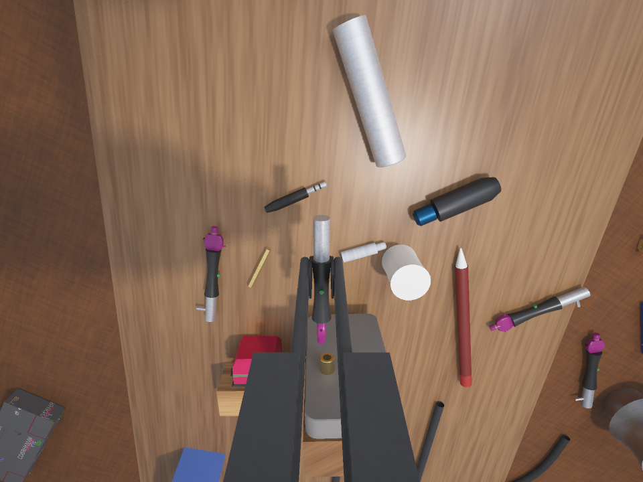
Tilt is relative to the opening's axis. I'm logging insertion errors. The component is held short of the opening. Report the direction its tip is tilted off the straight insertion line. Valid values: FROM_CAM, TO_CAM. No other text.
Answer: FROM_CAM
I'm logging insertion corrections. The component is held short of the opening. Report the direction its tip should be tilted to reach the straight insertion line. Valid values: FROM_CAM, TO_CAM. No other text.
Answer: TO_CAM
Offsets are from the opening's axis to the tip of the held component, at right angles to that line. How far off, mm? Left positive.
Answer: 2.9 mm
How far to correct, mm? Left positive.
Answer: -2.9 mm
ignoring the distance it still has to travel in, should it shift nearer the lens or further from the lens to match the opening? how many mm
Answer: further from the lens, 2.2 mm
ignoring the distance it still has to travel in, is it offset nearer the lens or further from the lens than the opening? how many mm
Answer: nearer the lens, 2.2 mm
